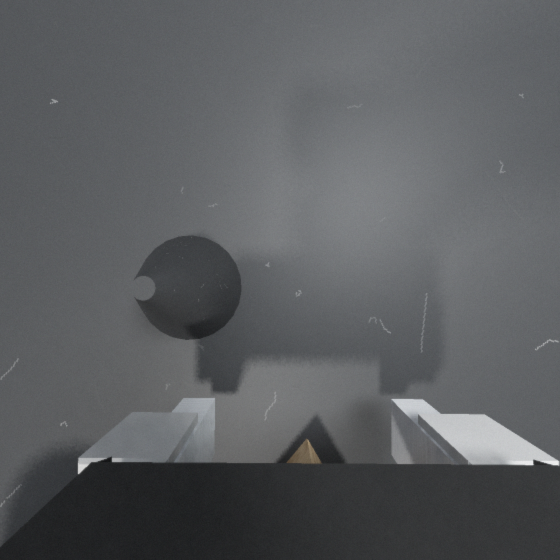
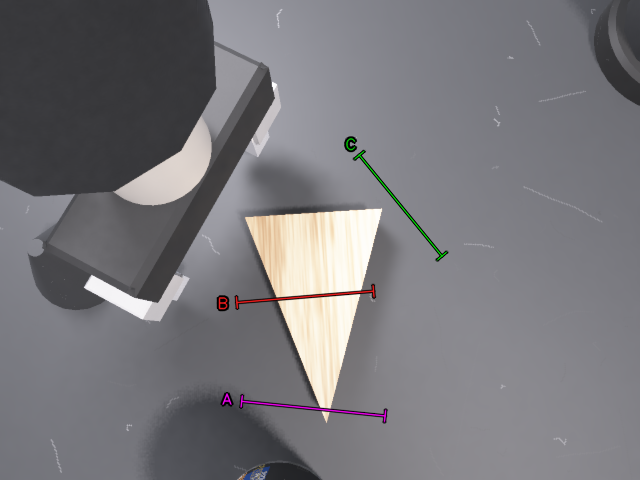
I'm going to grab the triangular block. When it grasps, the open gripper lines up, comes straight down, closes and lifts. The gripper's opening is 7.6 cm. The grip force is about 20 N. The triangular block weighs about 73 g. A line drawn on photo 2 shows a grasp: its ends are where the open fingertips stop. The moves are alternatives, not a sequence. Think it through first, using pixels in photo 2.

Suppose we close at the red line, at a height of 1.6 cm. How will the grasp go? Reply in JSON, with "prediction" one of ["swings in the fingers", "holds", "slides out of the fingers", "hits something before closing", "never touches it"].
Open fingertips: [236, 302] and [373, 291]
Way in: clear.
The fingers overlap it by 1.3 cm from their tips.
Width at the pads: 5.2 cm
Once gripped, the pads press on it about 20° from head-on.
Weight: about 73 g
Center of mass: [317, 282], 0.7 cm horizontally from the middle of where it's gripped
The pads can hold that.
Answer: {"prediction": "holds"}

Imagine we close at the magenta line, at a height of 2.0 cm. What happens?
Open fingertips: [241, 401] and [385, 415]
Way in: clear.
The fingers overlap it by 1.0 cm from their tips.
Width at the pads: 1.1 cm
Once gripped, the pads press on it about 20° from head-on.
Weight: about 73 g
Center of mass: [317, 282], 6.4 cm horizontally from the middle of where it's gripped
The pads can hold that.
Answer: It's held firmly, and lifts cleanly.
